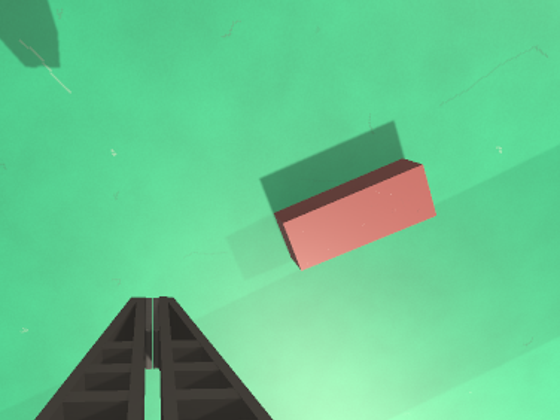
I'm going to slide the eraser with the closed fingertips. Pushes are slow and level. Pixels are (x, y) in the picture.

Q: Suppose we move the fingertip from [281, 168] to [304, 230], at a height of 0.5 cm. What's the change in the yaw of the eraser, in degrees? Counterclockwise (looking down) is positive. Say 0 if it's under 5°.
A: 30

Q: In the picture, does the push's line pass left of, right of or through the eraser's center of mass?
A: Left of it

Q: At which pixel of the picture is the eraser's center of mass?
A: [352, 214]

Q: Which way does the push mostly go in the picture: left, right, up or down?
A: down
